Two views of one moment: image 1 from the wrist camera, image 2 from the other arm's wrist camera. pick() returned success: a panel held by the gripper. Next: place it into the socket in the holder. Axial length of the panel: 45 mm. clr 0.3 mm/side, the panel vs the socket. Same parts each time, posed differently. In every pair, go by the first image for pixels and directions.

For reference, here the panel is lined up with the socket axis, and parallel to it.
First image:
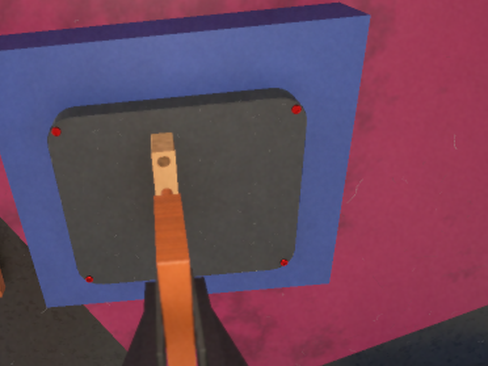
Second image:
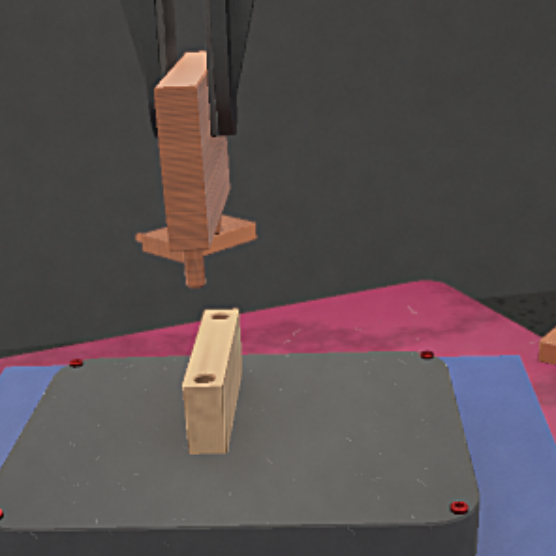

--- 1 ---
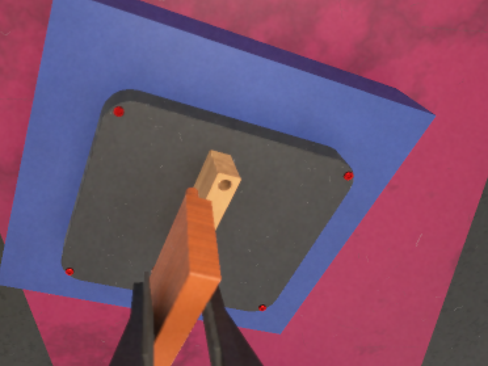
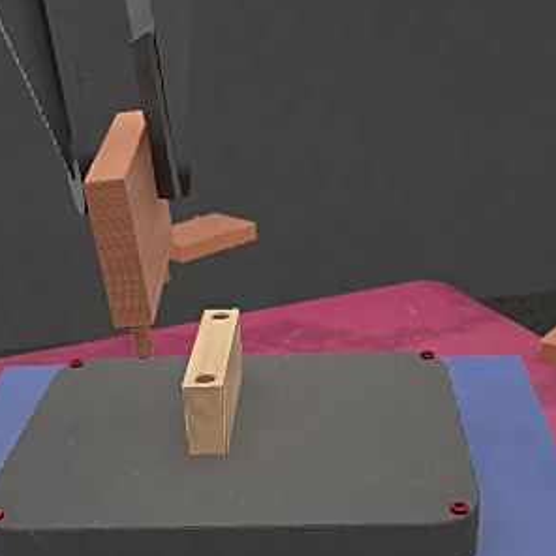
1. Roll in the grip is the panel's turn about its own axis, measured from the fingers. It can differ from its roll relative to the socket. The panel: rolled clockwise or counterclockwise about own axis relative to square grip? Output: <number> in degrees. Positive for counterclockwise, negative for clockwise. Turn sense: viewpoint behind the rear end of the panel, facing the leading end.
-22

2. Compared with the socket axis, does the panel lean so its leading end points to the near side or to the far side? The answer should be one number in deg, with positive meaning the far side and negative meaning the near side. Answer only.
-3

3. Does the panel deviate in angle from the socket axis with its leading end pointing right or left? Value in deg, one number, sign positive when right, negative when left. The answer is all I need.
6
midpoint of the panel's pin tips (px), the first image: [173, 233]
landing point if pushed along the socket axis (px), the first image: [171, 220]

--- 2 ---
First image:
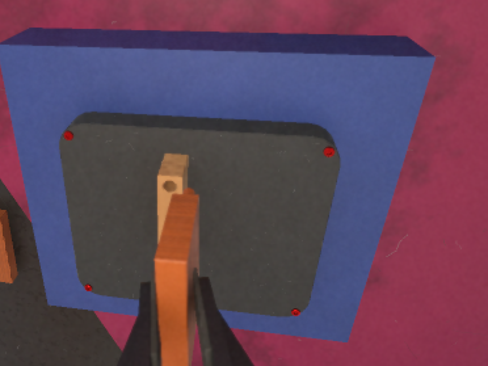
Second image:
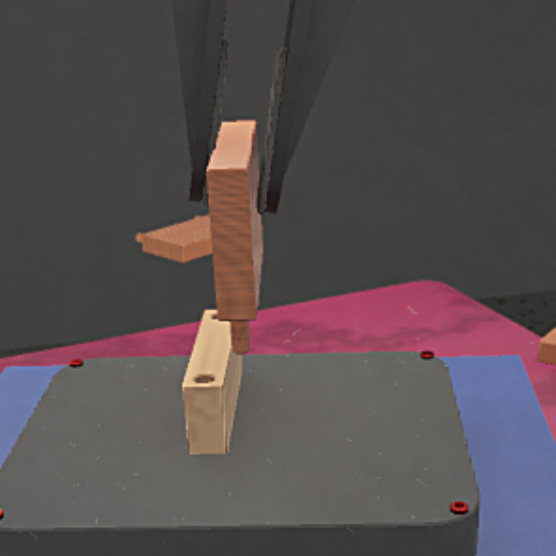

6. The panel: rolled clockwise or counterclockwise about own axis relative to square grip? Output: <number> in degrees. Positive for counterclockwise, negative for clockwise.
-3

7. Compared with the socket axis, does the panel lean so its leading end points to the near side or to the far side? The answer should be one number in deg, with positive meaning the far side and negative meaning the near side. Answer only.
0

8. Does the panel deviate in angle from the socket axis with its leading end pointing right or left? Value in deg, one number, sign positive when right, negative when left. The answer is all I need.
0
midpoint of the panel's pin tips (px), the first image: [189, 238]
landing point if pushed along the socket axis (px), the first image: [191, 229]

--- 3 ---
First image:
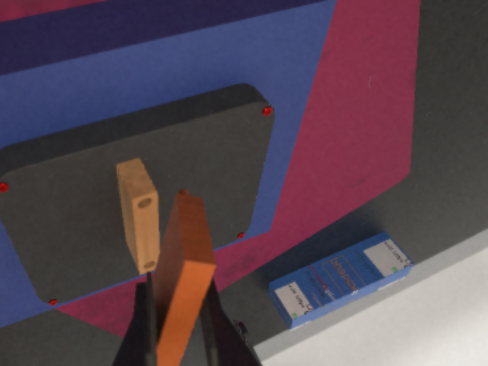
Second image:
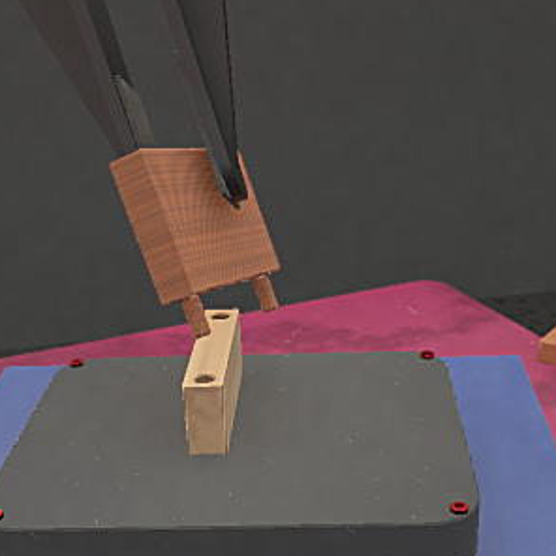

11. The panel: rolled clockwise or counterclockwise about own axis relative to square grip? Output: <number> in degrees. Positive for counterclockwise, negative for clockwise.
-17

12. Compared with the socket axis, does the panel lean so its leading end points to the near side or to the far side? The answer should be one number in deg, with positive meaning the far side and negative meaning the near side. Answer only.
22

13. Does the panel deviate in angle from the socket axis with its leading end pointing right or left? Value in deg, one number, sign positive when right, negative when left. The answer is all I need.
14
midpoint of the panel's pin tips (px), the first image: [169, 238]
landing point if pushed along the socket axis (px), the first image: [164, 228]
